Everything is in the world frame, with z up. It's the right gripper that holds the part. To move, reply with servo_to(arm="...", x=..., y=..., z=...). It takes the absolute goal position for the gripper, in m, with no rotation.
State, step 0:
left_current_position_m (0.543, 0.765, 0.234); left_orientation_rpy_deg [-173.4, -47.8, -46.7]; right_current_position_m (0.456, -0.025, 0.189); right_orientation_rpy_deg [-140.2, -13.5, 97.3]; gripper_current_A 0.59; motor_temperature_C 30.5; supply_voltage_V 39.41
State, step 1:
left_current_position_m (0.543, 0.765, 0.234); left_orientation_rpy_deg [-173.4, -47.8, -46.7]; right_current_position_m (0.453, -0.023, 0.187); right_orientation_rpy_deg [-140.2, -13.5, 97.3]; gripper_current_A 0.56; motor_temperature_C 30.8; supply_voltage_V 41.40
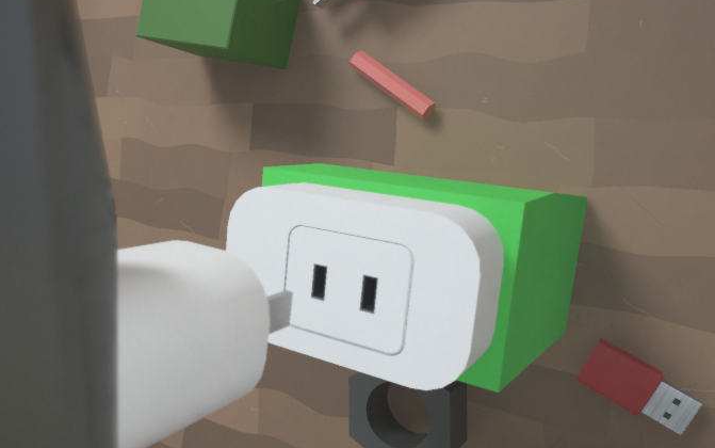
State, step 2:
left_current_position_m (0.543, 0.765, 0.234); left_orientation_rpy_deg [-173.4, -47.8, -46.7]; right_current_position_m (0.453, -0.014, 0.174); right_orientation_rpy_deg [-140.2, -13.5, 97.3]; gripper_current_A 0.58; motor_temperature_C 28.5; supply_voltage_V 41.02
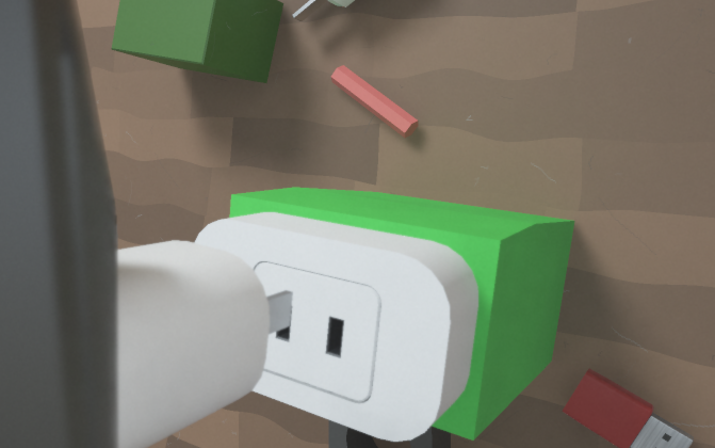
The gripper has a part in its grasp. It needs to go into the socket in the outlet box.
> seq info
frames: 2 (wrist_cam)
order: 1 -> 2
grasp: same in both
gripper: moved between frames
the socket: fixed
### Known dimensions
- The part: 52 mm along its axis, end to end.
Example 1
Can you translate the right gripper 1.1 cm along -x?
servo_to(arm="right", x=0.442, y=-0.014, z=0.174)
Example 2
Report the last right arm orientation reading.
[-140.2, -13.5, 97.3]
